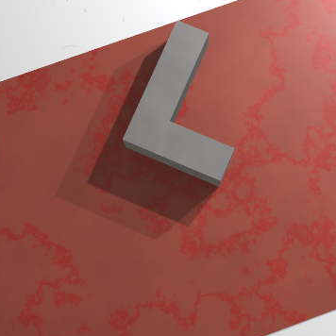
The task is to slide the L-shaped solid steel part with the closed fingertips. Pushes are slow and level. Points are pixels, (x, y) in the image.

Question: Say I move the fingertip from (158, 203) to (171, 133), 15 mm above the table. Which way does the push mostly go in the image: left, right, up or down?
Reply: up

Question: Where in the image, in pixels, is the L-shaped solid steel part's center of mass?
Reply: (176, 112)

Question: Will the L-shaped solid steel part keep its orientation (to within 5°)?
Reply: Yes.
